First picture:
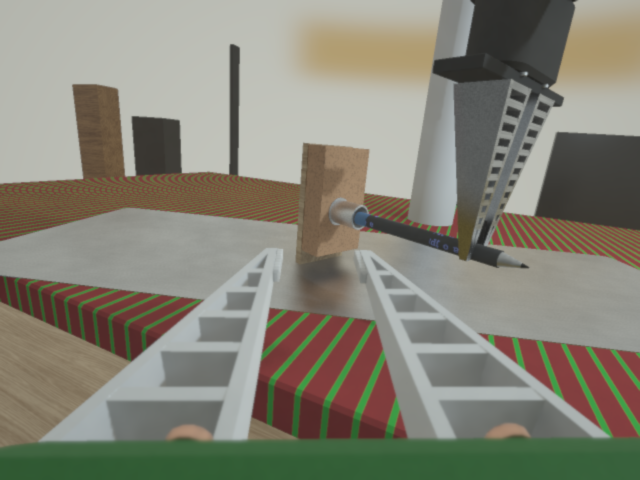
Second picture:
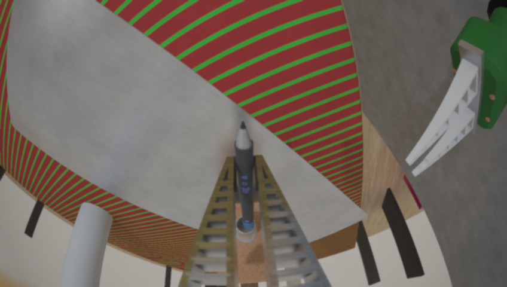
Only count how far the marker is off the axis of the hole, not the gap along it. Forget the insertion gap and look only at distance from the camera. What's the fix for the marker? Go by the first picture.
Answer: Move it away from the camera.
